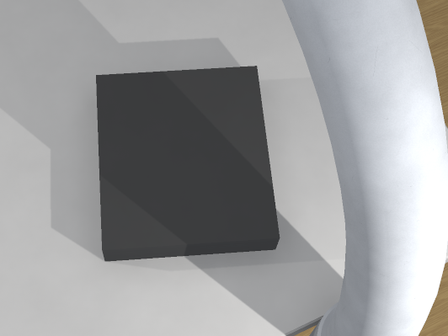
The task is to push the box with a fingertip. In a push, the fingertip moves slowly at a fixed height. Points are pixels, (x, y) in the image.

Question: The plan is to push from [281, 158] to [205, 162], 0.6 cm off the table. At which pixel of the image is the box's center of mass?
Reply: [183, 160]

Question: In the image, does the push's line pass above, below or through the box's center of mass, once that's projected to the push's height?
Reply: Through it

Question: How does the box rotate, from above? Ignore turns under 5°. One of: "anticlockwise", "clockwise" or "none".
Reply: none
